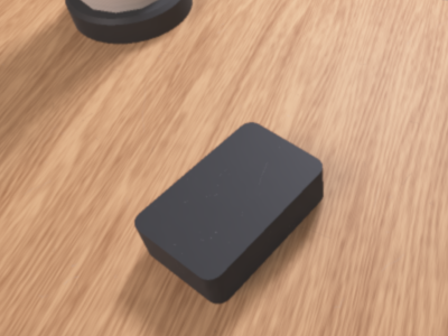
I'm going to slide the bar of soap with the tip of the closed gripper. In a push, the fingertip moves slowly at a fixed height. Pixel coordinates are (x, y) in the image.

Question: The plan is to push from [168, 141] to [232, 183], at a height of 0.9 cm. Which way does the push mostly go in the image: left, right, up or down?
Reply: right

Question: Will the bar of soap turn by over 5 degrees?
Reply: Yes.
